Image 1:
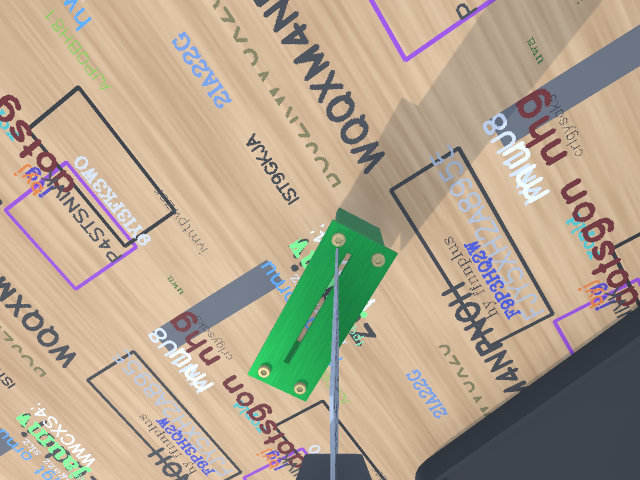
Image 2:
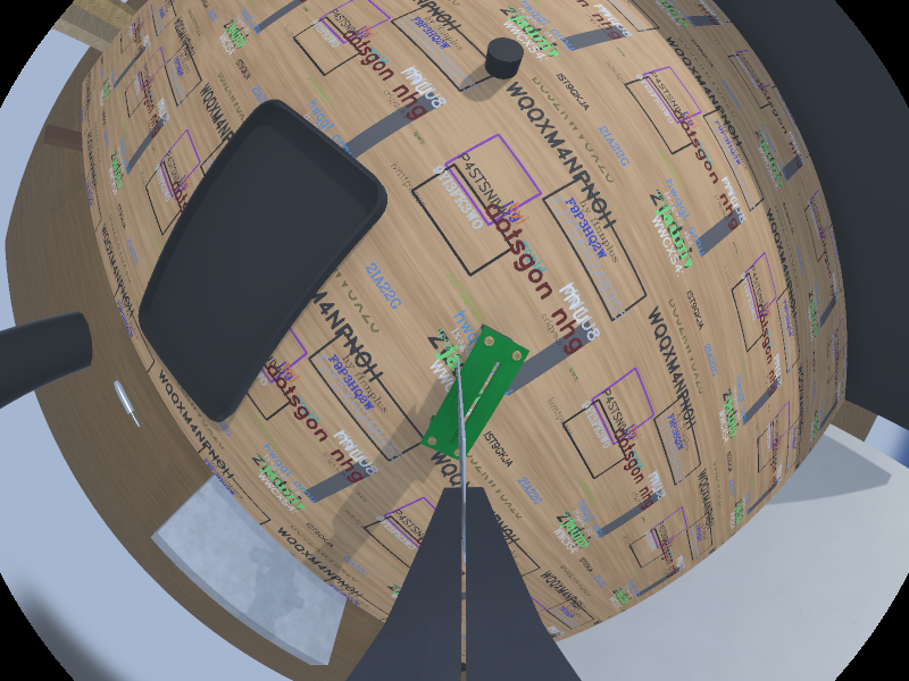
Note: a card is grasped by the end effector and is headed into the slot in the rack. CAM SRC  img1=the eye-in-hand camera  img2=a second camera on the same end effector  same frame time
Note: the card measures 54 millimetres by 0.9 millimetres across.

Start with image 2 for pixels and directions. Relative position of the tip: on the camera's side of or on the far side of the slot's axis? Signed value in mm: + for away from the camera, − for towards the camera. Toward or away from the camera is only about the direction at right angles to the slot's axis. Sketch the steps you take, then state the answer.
Image 2: tip at [458, 405], slot at [474, 405]
Image 1: tip at [337, 311], slot at [316, 311]
Let g be the gap along the axis, d the offset away from image 2's camera, and s the offset to the right in image 2
s ≈ -8.4 mm
In image 2 it looks -1.3 mm out along the axis: 0.4 g + 0.91 d + 0.05 s = -1.3
In image 1 it looks -0.8 mm out along the axis: 0.46 g - 0.86 d + 0.2 s = -0.8
Solving: g = 0.1 mm, d = -1.0 mm
Answer: -1.0

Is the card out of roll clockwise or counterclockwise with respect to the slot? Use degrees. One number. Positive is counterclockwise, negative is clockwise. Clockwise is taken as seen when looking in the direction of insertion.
+29

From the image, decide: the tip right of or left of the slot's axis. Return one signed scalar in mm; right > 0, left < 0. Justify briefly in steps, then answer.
Tip at [458, 405], slot at [474, 405]
Gap along the axis ≈ 0.2 mm
Pushed straight in, it lands at [458, 405]
Its miss has a component of 15.2 px left
Scale that way ≈ 1.81 px/mm
Offset = 15.2 / 1.81 = 8.4 mm
Answer: -8.4
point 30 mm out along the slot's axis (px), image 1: [311, 353]
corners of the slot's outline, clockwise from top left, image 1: [346, 253], [351, 256], [288, 363], [284, 361]
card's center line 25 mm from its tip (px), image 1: [336, 345]
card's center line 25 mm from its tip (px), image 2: [459, 425]
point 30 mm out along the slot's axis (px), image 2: [478, 430]
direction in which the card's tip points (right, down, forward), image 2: [-0.01, -0.20, 0.98]
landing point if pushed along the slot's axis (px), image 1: [337, 311]
